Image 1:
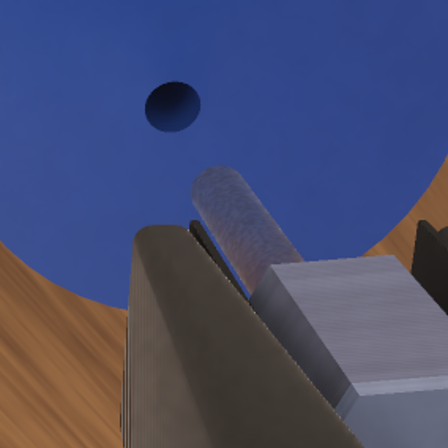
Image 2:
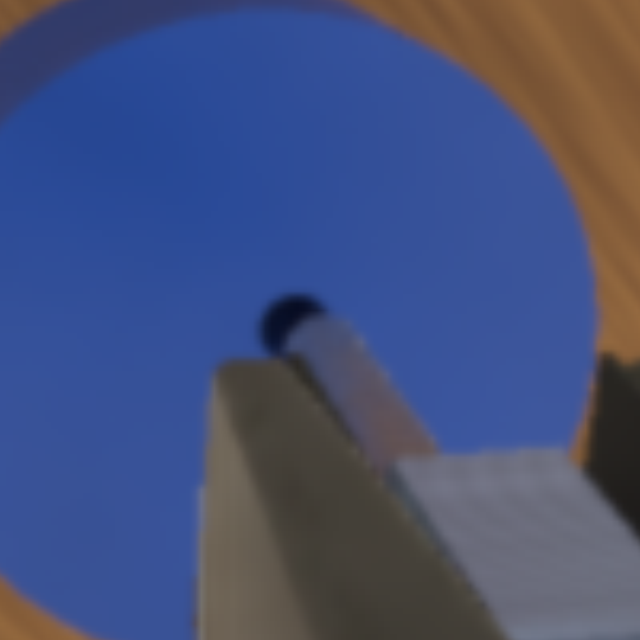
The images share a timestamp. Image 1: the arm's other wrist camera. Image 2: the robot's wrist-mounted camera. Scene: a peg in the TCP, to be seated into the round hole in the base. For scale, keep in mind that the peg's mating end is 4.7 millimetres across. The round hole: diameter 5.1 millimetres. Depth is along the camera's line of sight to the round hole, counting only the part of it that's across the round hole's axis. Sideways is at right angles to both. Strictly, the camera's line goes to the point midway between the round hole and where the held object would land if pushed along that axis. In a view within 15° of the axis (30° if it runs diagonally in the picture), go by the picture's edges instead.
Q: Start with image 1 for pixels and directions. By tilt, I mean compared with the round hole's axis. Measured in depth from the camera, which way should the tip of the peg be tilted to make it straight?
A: Toward the camera
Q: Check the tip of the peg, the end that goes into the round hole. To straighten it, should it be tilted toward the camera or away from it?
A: Toward the camera
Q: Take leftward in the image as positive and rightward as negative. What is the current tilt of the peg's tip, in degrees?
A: 3°
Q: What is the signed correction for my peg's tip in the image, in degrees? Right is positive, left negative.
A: 3°
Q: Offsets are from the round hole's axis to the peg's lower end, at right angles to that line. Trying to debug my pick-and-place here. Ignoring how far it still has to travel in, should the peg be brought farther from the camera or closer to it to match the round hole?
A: Closer
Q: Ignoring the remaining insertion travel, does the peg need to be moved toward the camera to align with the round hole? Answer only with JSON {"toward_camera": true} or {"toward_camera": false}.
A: {"toward_camera": true}
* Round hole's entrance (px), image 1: (172, 107)
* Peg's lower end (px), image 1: (217, 190)
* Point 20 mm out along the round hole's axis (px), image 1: (232, 214)
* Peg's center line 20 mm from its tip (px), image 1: (294, 303)
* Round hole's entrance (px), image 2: (295, 329)
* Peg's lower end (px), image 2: (323, 349)
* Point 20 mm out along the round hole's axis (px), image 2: (386, 442)
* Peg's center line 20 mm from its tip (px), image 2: (426, 507)
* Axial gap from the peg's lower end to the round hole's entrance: 11.3 mm
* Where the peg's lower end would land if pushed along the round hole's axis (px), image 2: (276, 292)
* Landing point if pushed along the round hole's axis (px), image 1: (185, 133)
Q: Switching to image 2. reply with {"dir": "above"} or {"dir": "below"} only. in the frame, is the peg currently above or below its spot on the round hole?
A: {"dir": "above"}
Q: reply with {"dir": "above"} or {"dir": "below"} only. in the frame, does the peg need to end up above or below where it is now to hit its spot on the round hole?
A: {"dir": "below"}
